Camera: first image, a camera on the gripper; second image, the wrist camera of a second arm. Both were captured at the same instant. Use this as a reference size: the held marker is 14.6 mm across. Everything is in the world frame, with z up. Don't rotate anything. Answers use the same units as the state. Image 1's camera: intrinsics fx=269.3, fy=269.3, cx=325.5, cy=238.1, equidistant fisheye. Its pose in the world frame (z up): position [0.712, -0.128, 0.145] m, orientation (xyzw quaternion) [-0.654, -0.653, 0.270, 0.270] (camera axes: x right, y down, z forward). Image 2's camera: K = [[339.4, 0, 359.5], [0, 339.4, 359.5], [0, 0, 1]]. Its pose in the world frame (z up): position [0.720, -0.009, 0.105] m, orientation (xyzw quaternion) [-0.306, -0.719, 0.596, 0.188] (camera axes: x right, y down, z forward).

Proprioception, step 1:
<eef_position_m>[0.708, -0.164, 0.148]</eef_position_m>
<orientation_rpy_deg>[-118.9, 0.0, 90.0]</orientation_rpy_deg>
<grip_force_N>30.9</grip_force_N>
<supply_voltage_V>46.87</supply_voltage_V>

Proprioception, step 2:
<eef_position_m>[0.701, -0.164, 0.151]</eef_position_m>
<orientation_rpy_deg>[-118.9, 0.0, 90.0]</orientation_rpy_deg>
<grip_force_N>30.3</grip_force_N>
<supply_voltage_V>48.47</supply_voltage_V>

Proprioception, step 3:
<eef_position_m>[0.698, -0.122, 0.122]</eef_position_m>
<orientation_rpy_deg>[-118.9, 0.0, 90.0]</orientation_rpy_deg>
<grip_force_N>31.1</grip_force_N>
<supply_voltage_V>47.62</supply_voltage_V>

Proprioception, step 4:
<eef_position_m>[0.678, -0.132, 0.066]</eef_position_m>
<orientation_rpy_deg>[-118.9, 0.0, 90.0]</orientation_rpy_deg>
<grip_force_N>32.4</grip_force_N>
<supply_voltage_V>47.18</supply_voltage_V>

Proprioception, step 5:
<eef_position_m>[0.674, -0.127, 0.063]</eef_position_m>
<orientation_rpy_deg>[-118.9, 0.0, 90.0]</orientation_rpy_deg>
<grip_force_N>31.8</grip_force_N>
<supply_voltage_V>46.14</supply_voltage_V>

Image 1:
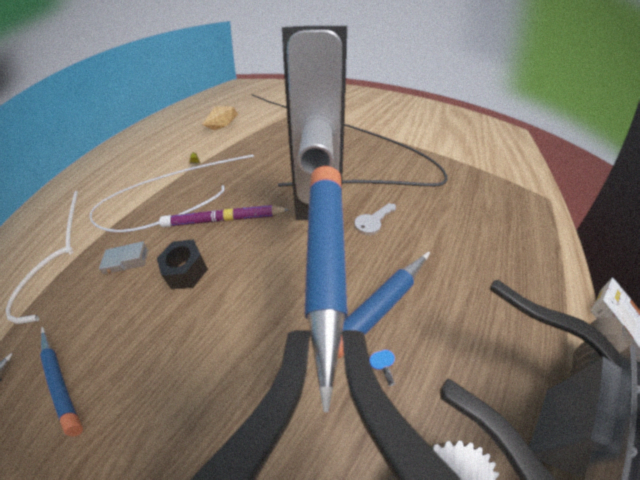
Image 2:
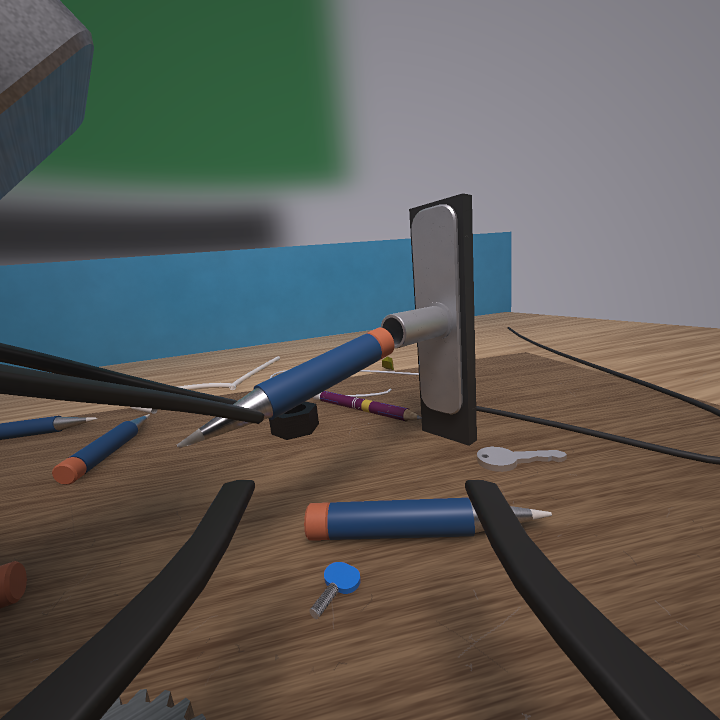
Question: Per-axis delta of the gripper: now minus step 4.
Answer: [-0.004, 0.005, -0.003]

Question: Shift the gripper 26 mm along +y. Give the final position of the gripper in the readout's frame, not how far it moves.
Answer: [0.674, -0.101, 0.063]

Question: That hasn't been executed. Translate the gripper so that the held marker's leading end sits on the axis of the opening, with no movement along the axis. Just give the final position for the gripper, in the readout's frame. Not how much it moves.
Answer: [0.674, -0.132, 0.065]
